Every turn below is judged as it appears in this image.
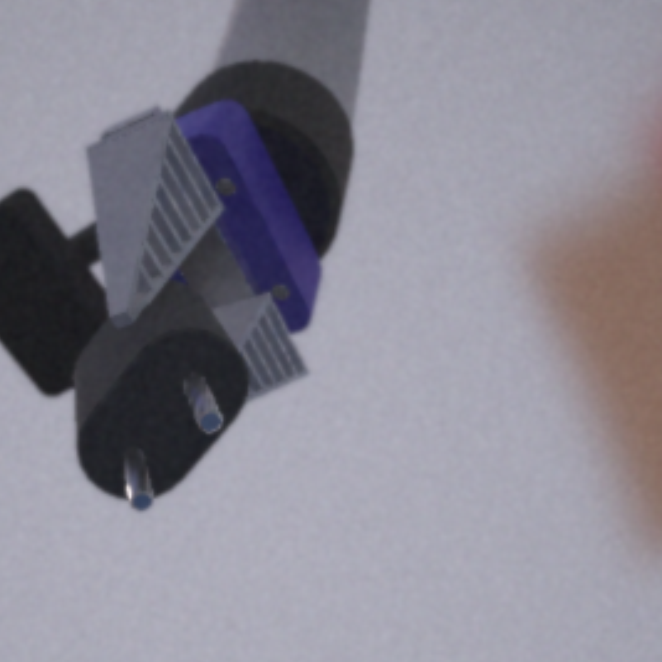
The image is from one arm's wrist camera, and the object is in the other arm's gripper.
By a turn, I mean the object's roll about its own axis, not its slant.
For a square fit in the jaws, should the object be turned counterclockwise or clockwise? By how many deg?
20.7° clockwise
